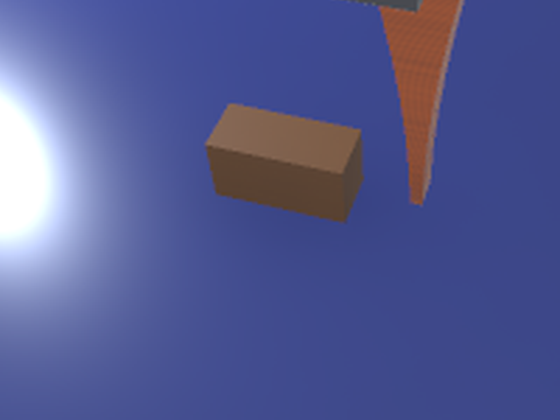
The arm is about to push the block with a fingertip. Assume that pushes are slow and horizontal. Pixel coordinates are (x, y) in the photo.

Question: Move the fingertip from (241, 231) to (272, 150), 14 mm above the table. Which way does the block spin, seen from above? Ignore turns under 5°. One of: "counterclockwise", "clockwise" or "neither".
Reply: clockwise
